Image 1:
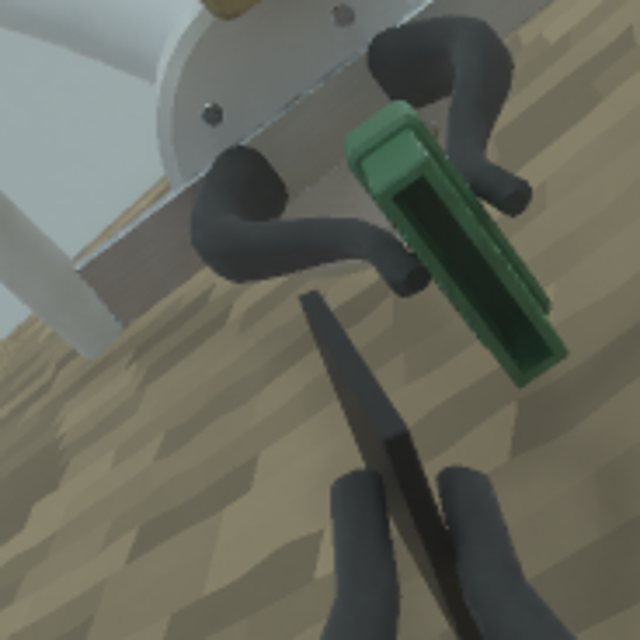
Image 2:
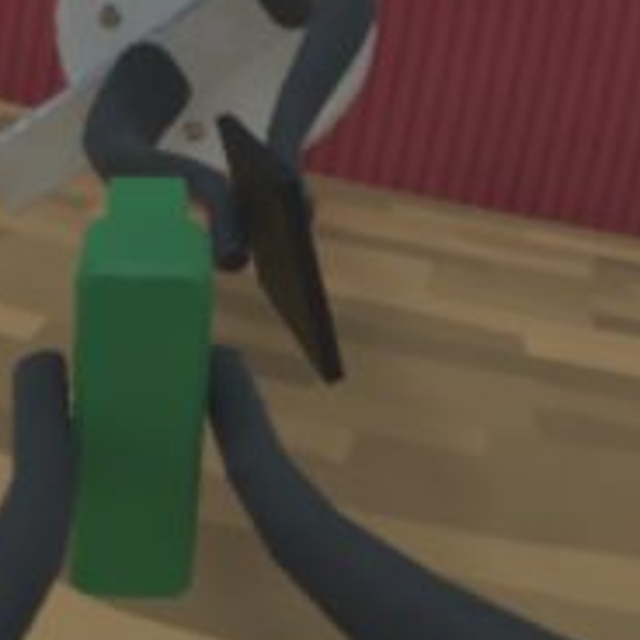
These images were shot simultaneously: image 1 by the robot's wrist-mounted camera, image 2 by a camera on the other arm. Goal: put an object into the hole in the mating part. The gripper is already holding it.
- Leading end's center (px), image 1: (345,391)
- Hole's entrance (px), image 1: (476,279)
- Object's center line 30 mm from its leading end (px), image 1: (434,541)
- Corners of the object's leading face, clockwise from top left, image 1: (296,295), (316,287), (390,476), (372,484)
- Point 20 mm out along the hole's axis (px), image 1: (516,354)
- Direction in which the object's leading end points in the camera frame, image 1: [-0.19, -0.14, 0.97]
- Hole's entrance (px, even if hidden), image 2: (143,316)
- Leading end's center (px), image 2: (313,285)
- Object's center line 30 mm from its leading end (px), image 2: (248,204)
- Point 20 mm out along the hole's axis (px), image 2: (146,238)
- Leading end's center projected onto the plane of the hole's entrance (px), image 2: (322,311)
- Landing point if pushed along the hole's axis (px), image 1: (341,365)
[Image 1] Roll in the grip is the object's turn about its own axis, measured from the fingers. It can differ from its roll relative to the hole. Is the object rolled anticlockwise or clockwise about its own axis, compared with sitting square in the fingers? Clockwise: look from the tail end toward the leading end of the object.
Anticlockwise
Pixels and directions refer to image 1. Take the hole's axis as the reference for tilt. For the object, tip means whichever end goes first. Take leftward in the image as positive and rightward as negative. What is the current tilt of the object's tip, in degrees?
9°
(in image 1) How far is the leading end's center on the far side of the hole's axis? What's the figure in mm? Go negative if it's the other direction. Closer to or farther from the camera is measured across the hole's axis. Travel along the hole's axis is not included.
5
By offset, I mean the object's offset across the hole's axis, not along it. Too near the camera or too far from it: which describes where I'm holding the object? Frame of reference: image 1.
Too far from it.
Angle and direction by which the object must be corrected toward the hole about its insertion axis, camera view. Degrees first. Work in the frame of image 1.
16° counterclockwise
